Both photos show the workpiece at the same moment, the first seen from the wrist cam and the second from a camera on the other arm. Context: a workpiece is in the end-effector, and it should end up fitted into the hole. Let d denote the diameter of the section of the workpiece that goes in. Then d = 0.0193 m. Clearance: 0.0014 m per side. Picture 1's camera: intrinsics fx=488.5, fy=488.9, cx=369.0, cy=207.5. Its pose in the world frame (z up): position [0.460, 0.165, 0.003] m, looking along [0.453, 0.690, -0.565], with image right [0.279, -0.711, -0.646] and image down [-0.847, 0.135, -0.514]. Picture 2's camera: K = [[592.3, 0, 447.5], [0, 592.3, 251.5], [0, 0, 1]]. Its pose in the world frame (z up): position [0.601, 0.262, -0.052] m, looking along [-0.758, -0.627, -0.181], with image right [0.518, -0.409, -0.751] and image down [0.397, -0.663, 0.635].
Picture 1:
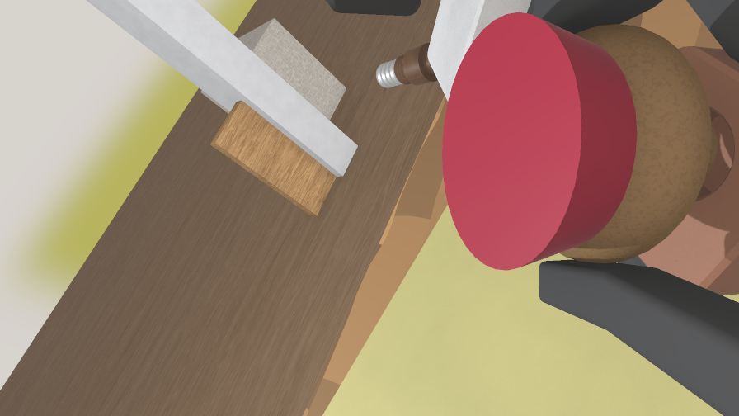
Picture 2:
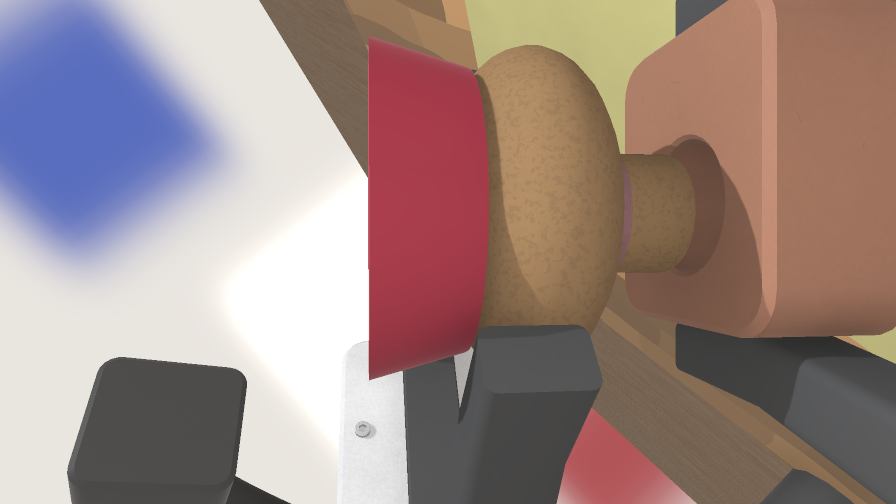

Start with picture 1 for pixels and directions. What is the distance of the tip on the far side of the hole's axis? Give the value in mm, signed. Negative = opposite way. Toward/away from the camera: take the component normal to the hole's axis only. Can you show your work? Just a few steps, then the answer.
Picture 1: tip at (679, 149), hole at (685, 153)
Picture 2: tip at (665, 213), hole at (683, 206)
Let g be the gap along the axis, d the offset away from picture 1's camera, and s the offset downward in picture 1
s ≈ -0.9 mm
In picture 1 it looks 1.3 mm out along the axis: 0.65 g + 0.76 d = 1.3
In picture 2 it looks 2.7 mm out along the axis: 0.87 g - 0.38 d + 0.31 s = 2.7
Solving: g = 3.0 mm, d = -0.9 mm
Answer: -0.9

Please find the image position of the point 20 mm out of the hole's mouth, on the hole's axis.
(617, 152)

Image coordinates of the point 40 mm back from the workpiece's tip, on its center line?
(531, 146)

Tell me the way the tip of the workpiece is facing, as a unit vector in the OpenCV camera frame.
[0.96, -0.02, 0.28]

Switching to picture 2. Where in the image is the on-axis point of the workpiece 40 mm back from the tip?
(424, 212)

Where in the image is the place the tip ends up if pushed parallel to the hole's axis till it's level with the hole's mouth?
(682, 214)

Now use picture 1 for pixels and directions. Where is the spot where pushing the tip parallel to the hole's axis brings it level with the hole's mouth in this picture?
(689, 149)

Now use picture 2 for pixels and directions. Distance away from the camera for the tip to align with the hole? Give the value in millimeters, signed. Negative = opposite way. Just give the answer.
-0.1
